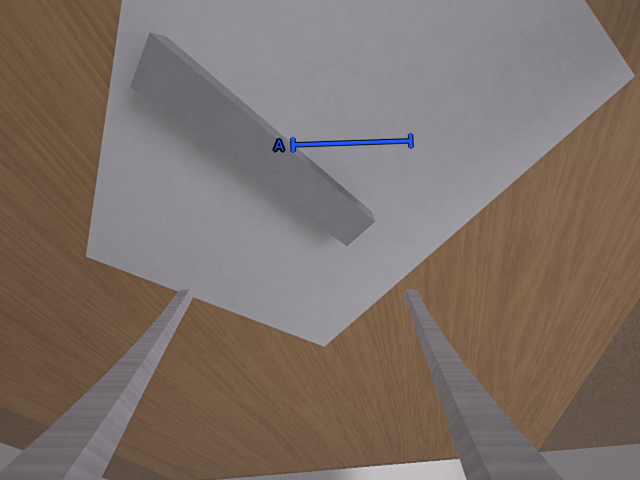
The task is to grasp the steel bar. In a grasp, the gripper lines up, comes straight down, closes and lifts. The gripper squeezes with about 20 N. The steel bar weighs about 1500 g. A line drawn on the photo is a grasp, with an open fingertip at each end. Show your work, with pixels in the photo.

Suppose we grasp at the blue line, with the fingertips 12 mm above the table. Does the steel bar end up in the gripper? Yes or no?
Open fingertips: (293, 144) and (410, 140)
Way in: a finger hits the steel bar at (288, 150).
Answer: No
